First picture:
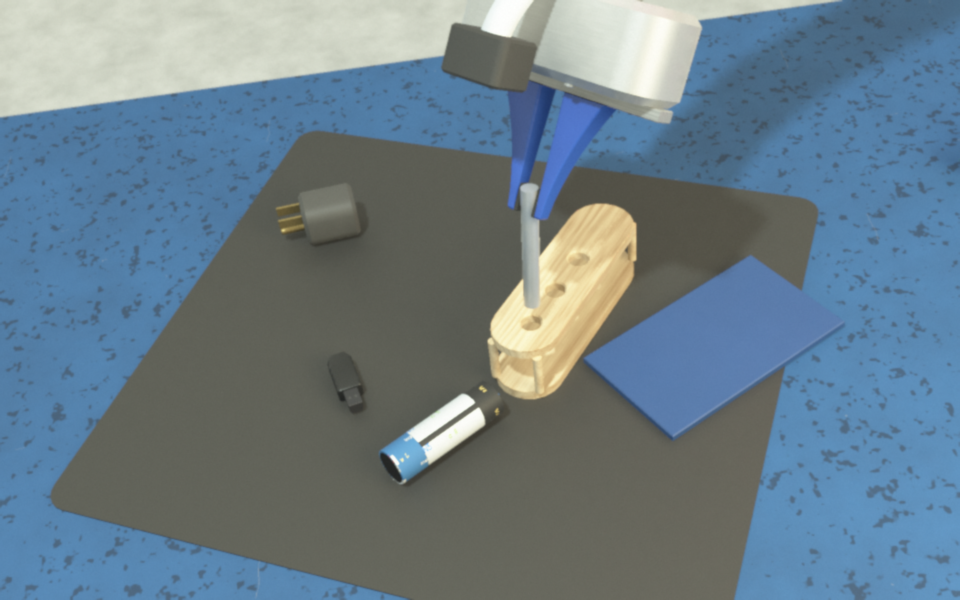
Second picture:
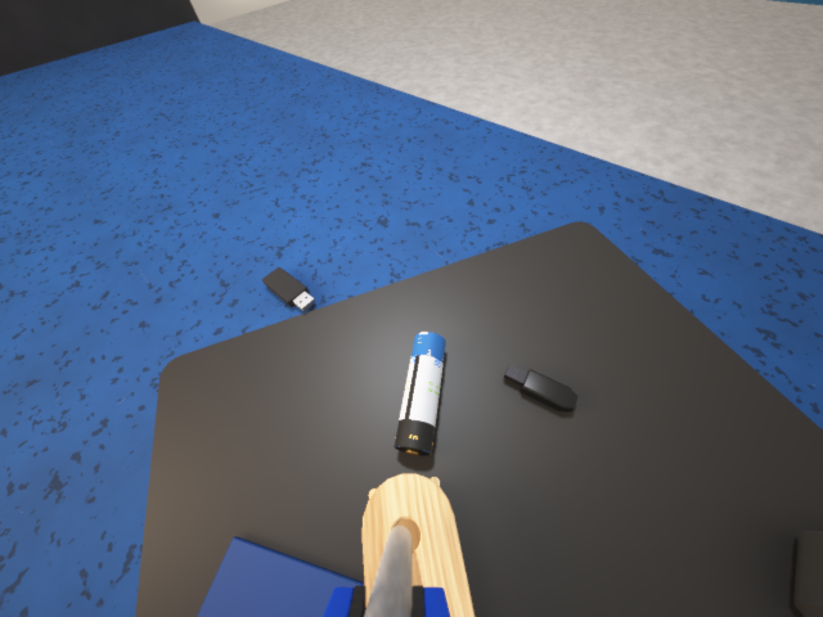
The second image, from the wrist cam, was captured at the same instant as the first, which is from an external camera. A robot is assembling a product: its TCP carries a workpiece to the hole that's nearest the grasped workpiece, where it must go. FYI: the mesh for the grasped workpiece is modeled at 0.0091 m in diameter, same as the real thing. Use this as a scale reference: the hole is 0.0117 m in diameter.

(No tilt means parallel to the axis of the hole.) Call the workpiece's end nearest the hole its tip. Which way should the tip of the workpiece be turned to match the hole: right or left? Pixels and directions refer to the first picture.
Right
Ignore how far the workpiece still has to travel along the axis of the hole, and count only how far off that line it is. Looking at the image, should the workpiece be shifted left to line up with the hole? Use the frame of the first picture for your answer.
Yes
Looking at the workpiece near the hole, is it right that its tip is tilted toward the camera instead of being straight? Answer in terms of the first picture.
Yes
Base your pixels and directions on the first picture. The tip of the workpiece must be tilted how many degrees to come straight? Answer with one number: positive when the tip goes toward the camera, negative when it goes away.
-9°
